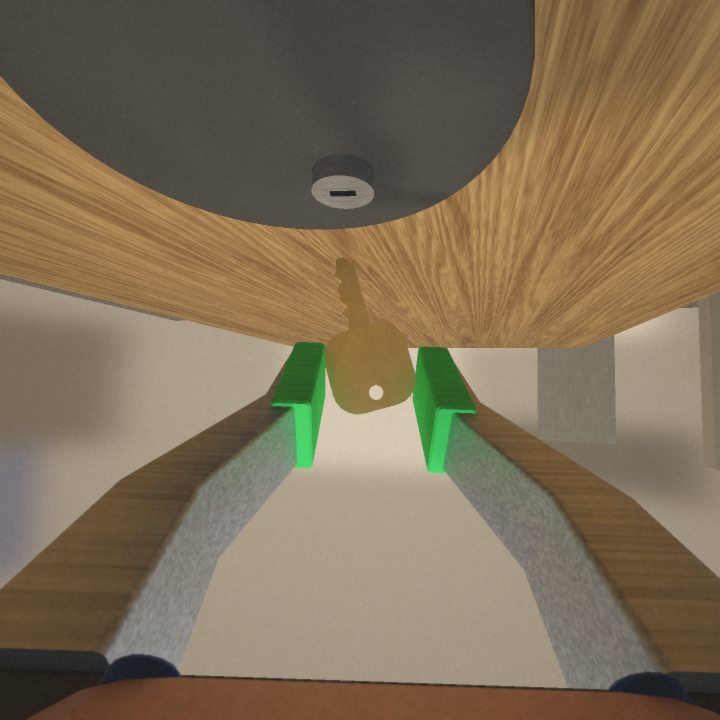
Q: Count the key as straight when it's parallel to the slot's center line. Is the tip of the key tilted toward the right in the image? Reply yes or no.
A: no

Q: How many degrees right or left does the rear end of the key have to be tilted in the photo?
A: 17° left.

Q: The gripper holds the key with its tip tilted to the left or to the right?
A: The tip is tilted to the left.

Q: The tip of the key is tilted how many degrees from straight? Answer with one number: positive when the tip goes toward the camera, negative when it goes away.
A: -3°

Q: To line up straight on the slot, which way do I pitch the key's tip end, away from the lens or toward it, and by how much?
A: Toward the lens, 3°

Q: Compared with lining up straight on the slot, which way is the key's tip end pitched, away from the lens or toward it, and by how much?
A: Away from the lens, 3°

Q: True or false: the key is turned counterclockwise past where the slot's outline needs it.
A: False

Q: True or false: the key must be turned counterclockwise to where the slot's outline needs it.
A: True

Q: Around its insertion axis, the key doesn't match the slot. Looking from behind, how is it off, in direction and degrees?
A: Clockwise by 7°
